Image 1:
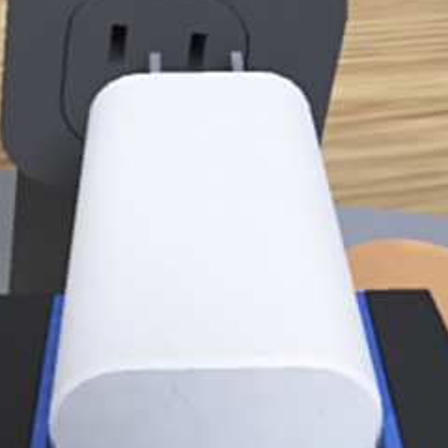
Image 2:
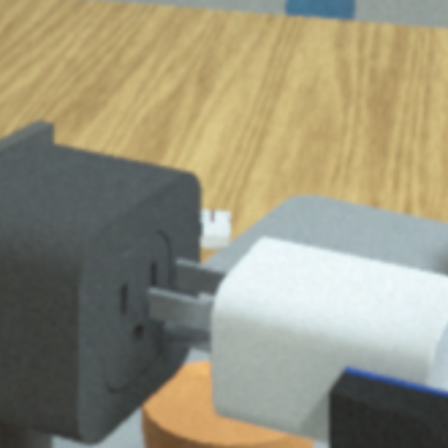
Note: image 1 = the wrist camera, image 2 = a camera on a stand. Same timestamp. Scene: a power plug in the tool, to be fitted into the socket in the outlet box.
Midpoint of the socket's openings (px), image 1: x=153, y=75
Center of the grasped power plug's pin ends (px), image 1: x=195, y=96
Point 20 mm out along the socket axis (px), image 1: x=150, y=154
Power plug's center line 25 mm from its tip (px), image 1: x=201, y=202
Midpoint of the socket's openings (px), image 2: x=138, y=311
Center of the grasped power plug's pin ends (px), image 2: x=163, y=307
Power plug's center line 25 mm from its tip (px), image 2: x=270, y=332
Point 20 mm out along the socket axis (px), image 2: x=224, y=332
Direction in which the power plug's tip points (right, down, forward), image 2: [-0.93, -0.18, 0.32]
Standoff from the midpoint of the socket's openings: 2 mm
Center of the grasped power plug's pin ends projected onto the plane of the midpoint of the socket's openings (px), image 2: x=154, y=305
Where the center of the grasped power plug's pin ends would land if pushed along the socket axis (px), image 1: x=195, y=87
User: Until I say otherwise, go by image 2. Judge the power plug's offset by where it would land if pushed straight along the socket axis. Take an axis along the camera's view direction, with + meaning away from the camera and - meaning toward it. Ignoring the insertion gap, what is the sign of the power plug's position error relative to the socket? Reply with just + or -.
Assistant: +
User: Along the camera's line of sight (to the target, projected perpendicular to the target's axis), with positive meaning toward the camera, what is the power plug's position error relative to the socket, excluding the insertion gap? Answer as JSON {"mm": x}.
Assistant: {"mm": -7}
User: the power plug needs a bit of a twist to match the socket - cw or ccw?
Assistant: cw
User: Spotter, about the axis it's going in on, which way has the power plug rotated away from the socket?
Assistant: Counterclockwise
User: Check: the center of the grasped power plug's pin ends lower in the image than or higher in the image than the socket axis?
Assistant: Higher
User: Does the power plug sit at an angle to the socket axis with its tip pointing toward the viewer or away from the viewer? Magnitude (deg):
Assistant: 0°
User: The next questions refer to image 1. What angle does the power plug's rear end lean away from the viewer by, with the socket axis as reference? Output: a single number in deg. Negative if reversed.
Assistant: 0
